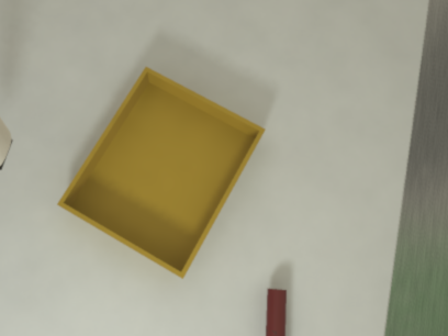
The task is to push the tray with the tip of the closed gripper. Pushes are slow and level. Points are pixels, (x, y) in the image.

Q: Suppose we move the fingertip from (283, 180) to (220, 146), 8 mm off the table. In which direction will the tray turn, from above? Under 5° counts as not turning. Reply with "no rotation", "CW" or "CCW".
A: CCW
